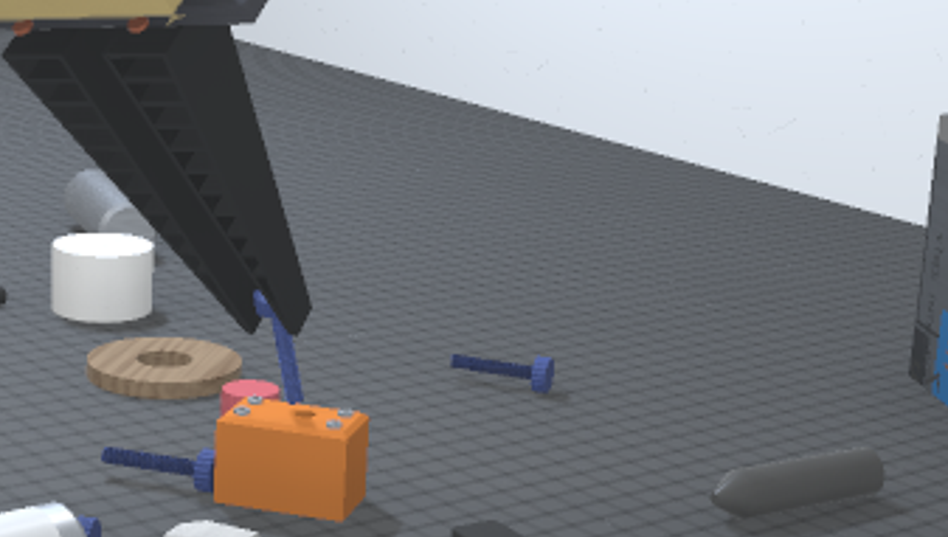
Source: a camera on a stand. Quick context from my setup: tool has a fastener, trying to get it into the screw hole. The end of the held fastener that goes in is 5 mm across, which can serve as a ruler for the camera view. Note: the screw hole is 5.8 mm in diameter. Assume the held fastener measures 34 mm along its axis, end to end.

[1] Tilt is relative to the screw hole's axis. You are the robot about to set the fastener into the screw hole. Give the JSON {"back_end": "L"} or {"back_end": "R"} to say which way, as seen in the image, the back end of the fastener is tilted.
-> {"back_end": "L"}
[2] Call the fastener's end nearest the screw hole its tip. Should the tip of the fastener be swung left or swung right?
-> It should be swung left.
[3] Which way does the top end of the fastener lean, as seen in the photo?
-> Left
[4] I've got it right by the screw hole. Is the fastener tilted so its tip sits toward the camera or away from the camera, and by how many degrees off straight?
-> Tip away from the camera, 11°
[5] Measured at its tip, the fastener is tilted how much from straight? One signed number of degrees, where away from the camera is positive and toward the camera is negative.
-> +11°
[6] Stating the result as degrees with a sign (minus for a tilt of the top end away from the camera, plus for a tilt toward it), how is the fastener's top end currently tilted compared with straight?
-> +11°
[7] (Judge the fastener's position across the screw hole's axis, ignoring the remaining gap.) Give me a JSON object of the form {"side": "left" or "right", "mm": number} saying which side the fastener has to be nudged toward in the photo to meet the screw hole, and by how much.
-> {"side": "right", "mm": 3}
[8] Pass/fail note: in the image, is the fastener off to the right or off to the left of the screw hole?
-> Off to the left
